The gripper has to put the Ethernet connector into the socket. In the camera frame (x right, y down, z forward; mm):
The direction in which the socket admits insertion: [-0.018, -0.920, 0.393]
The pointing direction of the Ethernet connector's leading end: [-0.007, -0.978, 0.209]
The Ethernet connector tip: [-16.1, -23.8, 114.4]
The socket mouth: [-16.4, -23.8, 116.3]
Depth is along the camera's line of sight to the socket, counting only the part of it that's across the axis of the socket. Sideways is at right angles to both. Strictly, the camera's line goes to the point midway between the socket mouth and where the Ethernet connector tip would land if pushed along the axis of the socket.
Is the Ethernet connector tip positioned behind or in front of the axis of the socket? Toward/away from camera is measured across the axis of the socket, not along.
In front
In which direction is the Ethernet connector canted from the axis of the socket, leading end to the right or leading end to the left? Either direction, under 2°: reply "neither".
neither
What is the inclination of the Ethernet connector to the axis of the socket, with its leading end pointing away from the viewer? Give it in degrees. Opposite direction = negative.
-11
